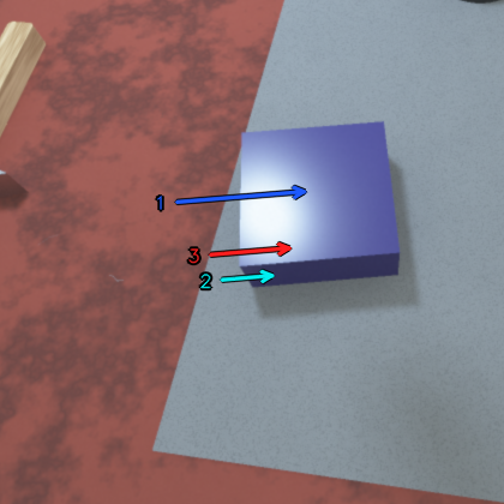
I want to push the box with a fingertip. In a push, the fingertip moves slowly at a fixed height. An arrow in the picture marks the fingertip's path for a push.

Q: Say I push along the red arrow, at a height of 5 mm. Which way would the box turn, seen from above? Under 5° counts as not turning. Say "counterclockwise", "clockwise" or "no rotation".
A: counterclockwise

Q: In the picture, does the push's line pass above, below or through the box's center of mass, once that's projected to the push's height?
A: Below it

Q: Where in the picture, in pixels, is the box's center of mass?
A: (319, 203)

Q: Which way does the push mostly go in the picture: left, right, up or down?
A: right
